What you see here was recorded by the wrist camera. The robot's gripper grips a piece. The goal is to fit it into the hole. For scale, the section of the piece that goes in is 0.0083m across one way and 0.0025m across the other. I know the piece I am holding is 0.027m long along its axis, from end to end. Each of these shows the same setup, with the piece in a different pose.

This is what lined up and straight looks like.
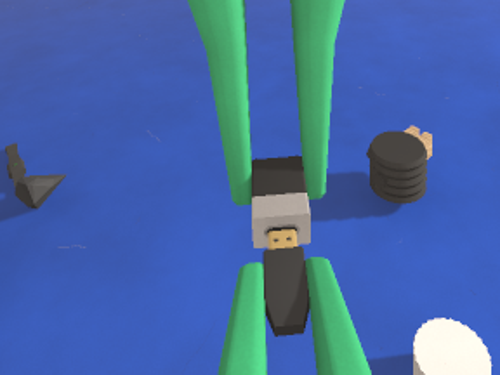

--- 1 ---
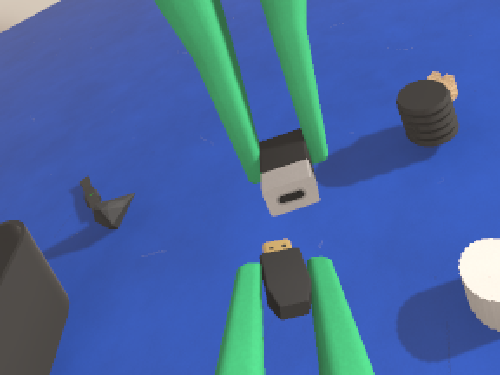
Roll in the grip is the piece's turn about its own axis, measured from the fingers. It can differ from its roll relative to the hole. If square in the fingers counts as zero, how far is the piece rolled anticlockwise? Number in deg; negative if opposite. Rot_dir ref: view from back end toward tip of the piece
1
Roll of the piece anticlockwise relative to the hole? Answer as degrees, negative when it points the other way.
-16
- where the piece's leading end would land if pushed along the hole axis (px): [272, 195]

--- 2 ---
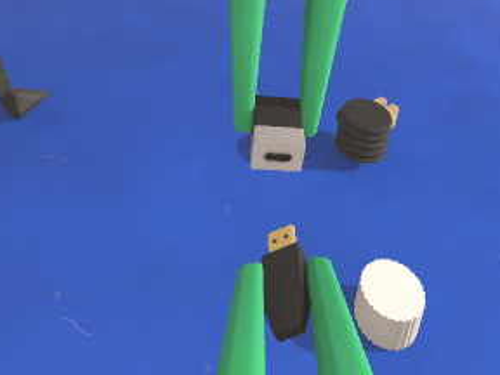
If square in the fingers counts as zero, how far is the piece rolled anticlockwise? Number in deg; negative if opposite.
23
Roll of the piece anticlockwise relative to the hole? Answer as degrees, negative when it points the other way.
32
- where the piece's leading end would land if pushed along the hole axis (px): [277, 167]

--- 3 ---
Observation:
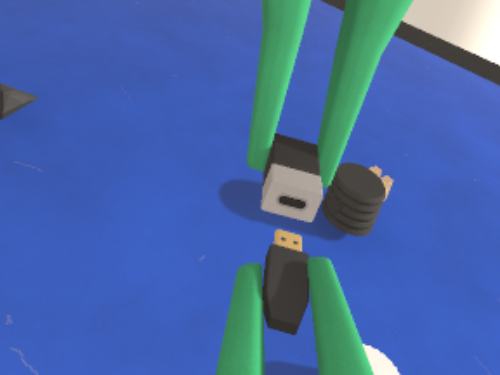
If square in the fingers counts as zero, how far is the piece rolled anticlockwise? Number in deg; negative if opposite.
-19
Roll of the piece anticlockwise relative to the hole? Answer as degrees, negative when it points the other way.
2
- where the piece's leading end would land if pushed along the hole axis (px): [287, 206]

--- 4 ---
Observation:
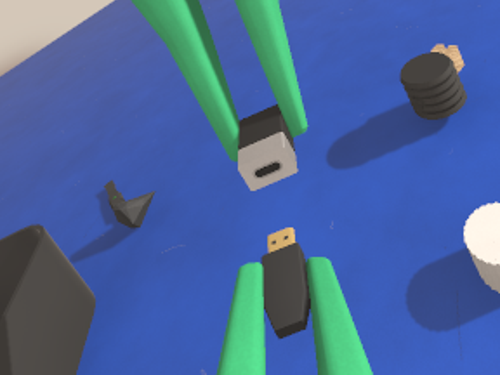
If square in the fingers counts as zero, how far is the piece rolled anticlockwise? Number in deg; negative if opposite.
19
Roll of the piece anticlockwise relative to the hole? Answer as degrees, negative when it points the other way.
-3
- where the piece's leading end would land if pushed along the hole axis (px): [276, 180]

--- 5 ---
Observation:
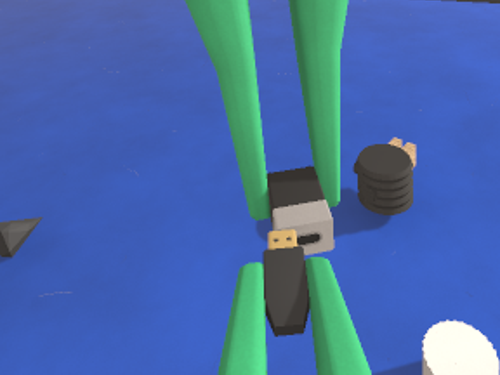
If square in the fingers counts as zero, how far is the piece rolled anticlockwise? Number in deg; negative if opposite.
0
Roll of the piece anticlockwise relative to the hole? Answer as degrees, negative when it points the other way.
0
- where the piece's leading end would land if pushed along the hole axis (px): [281, 231]

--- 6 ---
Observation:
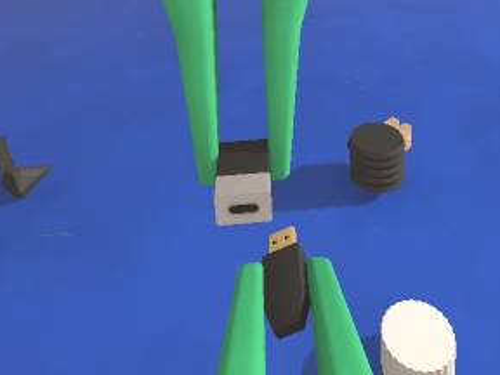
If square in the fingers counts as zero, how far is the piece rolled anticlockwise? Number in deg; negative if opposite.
23
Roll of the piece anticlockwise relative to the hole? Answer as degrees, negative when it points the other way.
23
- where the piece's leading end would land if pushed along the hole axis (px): [280, 211]

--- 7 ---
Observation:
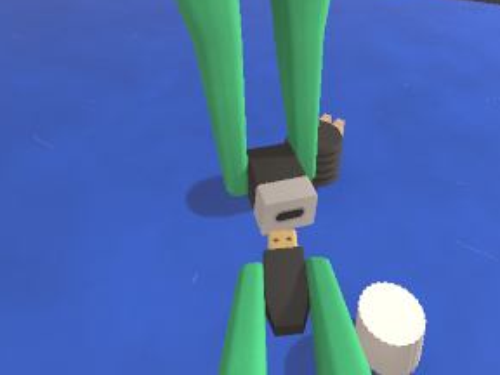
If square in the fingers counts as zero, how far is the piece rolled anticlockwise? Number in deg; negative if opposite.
0
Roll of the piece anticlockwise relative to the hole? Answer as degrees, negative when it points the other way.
8
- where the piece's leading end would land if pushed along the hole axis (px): [277, 221]
